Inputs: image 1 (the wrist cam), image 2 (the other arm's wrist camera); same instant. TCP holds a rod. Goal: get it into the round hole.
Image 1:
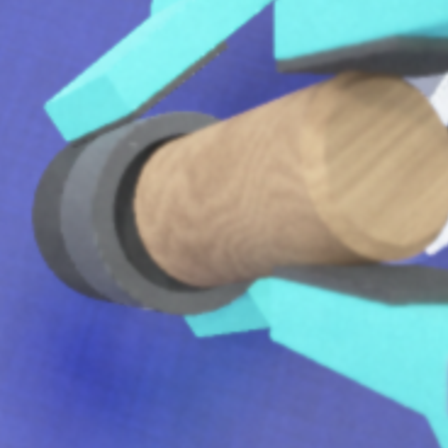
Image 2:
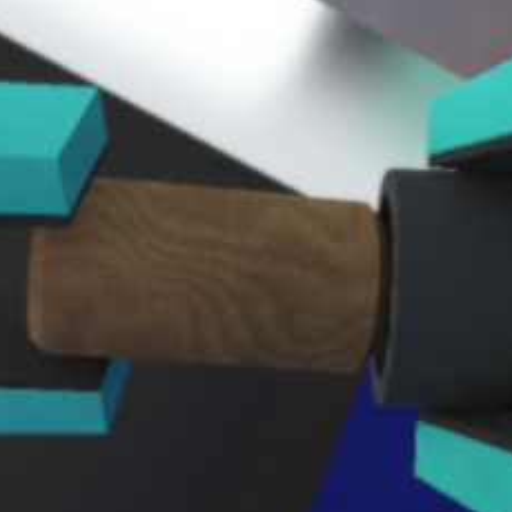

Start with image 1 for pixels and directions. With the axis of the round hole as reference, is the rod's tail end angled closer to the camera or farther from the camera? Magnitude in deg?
farther, 7 degrees
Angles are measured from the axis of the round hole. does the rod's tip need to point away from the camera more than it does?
yes
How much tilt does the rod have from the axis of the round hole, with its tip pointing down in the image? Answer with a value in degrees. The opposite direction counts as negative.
7
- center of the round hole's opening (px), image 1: (188, 213)
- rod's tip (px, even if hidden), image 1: (196, 212)
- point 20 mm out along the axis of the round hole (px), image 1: (241, 211)
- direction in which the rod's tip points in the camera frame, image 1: [-0.41, 0.17, 0.90]
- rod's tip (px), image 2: (368, 287)
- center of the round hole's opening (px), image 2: (381, 286)
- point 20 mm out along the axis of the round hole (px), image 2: (251, 281)
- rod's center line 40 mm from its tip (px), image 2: (104, 267)
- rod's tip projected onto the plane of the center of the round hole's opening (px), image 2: (381, 288)
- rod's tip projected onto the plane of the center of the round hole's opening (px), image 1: (192, 212)
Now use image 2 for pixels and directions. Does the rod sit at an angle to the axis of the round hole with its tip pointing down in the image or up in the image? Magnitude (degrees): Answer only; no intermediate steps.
down, 2 degrees
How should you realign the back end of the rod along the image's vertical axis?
Tilt it down
